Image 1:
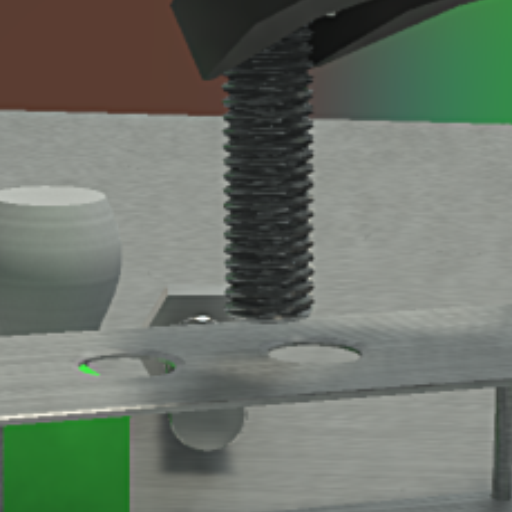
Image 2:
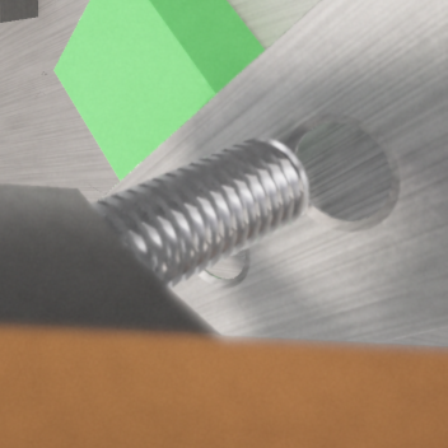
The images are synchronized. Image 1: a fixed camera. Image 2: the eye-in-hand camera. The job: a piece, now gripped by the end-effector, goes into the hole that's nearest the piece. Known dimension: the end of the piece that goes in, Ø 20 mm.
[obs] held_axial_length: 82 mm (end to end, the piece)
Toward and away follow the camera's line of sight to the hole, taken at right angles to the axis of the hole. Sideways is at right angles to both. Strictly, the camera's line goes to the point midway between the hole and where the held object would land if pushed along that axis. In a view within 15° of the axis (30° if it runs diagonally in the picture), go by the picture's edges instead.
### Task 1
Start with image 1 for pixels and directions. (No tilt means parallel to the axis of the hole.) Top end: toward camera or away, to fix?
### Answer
away

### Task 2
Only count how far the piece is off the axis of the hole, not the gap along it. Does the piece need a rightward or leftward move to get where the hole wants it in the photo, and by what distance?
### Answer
Rightward, 9.8 mm

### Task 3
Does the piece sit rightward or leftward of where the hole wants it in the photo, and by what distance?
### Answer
Leftward, 9.8 mm

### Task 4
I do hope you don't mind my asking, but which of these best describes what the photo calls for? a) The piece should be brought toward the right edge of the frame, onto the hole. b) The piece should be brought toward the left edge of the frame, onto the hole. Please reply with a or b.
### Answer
a

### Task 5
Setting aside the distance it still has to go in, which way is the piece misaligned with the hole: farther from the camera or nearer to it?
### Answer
Farther

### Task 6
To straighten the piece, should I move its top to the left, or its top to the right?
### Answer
Top to the right

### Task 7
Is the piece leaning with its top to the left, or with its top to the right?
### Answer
Top to the left

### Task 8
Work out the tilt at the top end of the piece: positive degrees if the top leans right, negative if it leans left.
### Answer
-2°
